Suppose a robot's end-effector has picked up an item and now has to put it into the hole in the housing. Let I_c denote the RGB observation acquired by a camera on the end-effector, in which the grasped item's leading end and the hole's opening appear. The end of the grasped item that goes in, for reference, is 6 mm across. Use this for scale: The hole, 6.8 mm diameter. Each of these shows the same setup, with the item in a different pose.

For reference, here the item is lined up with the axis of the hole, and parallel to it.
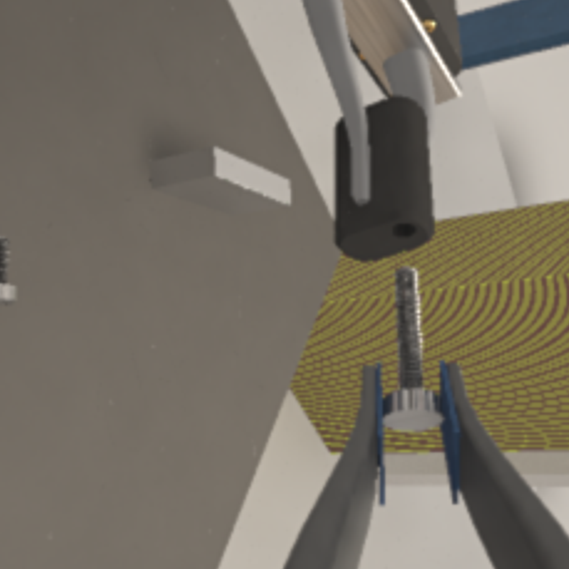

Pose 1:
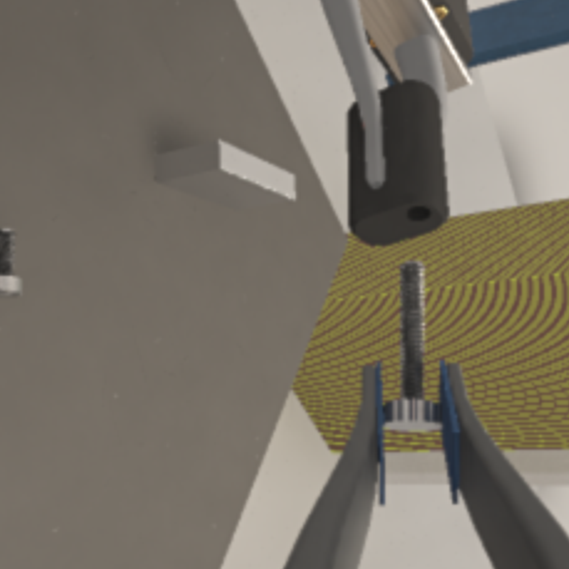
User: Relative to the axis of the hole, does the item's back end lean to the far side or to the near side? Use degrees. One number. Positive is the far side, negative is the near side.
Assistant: +11

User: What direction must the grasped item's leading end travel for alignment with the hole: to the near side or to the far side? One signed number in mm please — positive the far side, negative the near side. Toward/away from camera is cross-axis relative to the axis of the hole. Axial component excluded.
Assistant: +3.3
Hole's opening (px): (418, 213)
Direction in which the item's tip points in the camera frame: [0.03, -0.95, 0.30]
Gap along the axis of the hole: 18.0 mm

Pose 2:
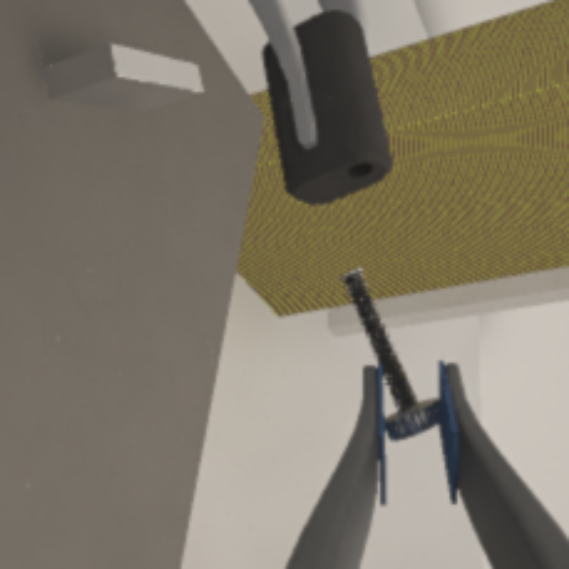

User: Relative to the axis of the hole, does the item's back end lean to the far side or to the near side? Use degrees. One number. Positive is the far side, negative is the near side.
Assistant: +17

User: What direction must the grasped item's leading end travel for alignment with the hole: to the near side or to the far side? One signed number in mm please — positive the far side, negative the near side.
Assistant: -2.5
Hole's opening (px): (360, 170)
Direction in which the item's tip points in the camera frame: [-0.40, -0.92, 0.01]
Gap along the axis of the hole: 24.4 mm

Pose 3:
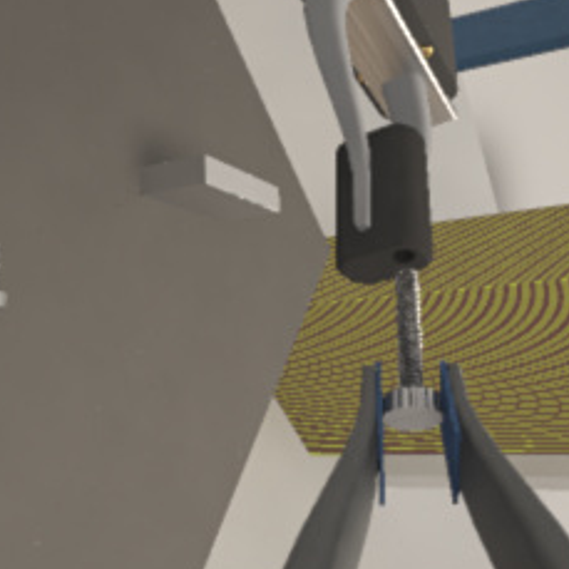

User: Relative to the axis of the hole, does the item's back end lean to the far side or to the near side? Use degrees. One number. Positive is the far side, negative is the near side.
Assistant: -2

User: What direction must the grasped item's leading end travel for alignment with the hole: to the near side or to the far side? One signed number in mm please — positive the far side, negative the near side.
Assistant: +6.6
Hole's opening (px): (403, 256)
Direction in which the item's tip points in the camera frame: [0.01, -0.86, 0.51]
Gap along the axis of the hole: 10.1 mm

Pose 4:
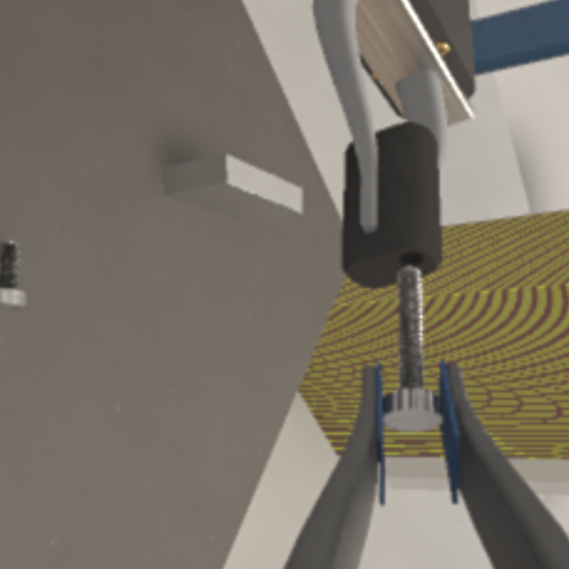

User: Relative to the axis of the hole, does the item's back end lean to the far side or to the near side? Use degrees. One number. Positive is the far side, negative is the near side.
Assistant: 0

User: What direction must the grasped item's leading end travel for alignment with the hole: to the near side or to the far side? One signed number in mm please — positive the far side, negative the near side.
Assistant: +2.8
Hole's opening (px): (411, 259)
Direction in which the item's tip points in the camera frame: [0.03, -0.88, 0.48]
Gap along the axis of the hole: 6.0 mm

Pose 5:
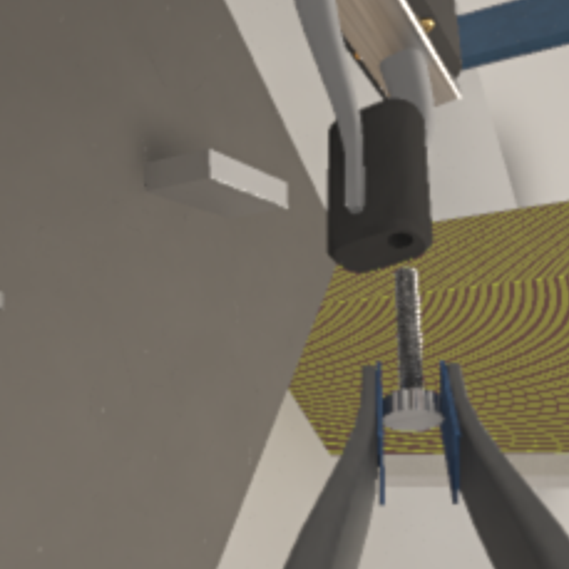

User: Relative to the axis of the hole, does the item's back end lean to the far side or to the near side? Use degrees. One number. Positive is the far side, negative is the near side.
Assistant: 0

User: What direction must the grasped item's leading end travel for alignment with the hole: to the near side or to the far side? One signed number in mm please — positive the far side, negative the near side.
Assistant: -7.7
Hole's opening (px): (399, 240)
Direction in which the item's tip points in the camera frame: [0.00, -0.88, 0.48]
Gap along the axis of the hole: 4.8 mm

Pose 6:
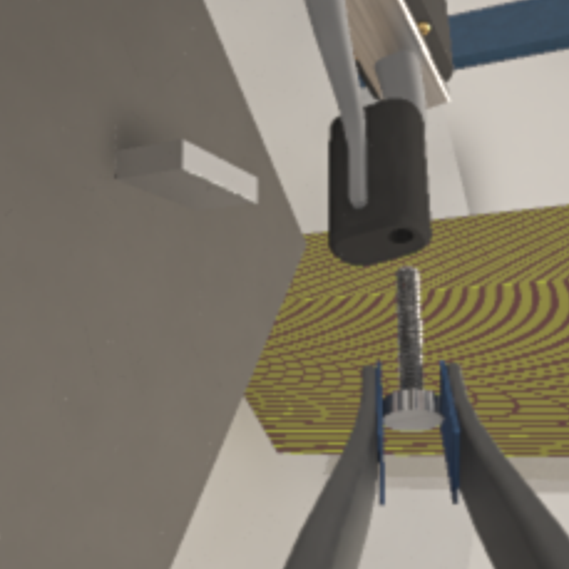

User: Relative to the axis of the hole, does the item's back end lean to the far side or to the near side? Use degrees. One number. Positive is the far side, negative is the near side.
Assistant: 0

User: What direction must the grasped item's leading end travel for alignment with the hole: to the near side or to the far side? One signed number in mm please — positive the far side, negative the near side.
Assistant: -3.4
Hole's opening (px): (400, 236)
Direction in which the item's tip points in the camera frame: [0.01, -0.88, 0.47]
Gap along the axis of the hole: 8.9 mm

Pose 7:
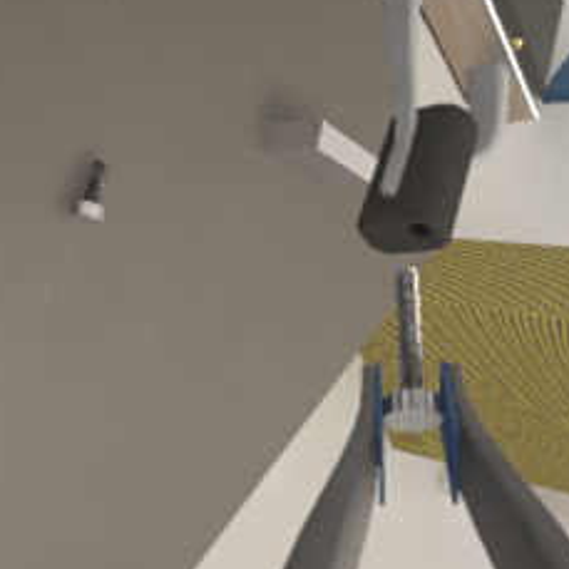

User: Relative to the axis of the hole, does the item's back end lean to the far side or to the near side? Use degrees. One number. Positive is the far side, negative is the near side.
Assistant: -2

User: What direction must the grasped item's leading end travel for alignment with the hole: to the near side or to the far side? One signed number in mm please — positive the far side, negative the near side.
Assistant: +6.8
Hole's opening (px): (420, 230)
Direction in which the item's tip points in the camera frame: [0.00, -0.88, 0.48]
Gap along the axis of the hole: 18.5 mm
